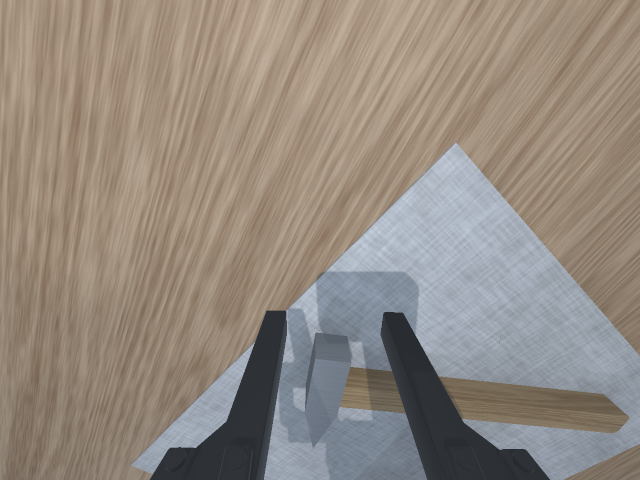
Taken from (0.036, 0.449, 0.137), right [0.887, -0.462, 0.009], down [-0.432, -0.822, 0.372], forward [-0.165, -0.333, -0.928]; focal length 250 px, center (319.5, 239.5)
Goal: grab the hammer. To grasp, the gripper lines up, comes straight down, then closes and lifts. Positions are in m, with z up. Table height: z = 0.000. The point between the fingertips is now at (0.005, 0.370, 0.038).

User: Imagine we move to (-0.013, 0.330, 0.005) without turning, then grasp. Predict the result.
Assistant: It's held firmly, and lifts cleanly.

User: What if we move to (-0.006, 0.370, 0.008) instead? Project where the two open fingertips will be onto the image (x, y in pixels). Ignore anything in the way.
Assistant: (277, 296) and (354, 297)

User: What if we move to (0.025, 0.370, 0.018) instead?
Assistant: (322, 284) and (407, 286)

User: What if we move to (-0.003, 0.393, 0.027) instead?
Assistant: (252, 282) and (344, 283)
